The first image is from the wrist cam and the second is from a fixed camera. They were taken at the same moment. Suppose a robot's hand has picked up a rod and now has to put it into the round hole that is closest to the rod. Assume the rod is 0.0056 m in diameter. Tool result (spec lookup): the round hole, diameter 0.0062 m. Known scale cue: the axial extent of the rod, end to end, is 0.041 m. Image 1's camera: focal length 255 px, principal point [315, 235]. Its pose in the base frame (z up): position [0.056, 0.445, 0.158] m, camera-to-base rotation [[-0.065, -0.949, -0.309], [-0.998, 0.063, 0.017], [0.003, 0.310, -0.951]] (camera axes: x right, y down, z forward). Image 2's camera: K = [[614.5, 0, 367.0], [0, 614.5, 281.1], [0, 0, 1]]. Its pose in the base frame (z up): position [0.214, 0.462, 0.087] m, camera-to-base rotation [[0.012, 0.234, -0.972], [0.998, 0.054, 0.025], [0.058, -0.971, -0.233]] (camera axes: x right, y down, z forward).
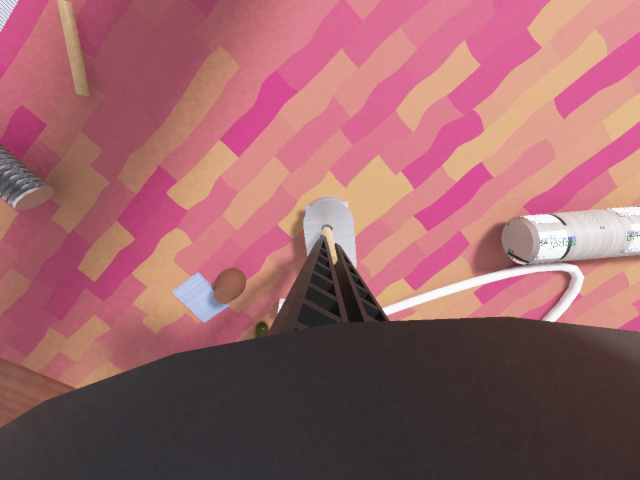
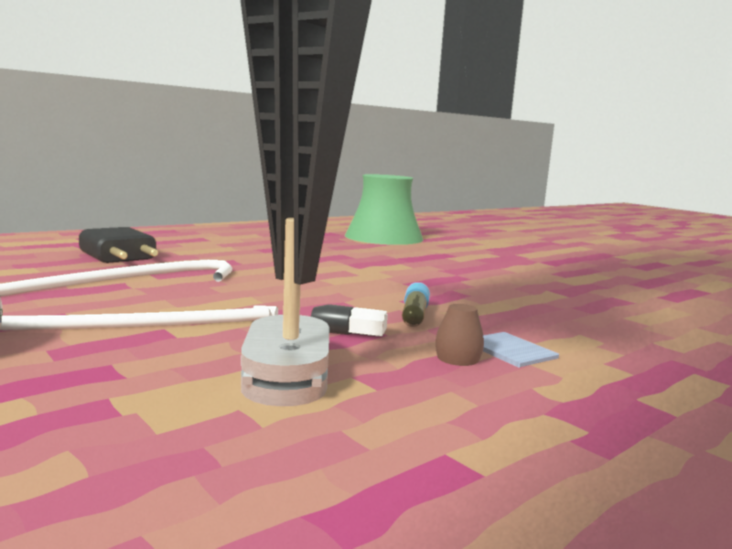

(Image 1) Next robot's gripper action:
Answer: It's lined up and straight, so slide it straight in.

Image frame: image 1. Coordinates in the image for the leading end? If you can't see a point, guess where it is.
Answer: [326, 231]

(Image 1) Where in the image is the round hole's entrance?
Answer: [326, 229]

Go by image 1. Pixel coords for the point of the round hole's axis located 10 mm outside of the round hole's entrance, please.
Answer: [327, 235]

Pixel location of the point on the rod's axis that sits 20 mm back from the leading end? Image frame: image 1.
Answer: [328, 243]

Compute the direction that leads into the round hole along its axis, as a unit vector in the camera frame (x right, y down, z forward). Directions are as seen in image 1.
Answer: [0.00, -0.31, 0.95]

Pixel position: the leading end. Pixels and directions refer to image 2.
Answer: [290, 337]

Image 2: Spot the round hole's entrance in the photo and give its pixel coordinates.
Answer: [289, 346]

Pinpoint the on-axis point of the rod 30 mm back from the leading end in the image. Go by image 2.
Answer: [293, 252]

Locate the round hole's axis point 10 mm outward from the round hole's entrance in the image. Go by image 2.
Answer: [290, 318]

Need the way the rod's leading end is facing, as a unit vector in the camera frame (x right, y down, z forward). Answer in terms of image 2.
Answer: [-0.06, 0.97, 0.23]

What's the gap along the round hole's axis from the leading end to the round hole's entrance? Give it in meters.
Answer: 0.003 m

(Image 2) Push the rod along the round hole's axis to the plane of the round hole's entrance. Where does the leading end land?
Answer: [290, 346]

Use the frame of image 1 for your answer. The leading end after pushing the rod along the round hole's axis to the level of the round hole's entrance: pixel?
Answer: [326, 229]

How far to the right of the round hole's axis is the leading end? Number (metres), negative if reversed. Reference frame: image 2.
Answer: 0.000
